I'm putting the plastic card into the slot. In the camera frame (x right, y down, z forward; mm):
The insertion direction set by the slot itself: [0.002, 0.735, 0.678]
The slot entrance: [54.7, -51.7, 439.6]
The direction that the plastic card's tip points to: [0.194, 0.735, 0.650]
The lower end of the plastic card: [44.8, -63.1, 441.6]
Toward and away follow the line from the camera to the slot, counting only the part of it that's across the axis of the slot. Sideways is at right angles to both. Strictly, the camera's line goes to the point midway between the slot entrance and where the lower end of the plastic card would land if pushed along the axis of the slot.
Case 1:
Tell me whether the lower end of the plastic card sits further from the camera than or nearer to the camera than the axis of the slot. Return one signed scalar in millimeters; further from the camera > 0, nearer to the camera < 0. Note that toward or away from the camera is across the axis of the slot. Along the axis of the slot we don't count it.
7.8

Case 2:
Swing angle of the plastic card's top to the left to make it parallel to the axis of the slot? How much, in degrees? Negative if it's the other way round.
-11.2

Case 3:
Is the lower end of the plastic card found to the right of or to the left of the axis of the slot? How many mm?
11.0 mm left
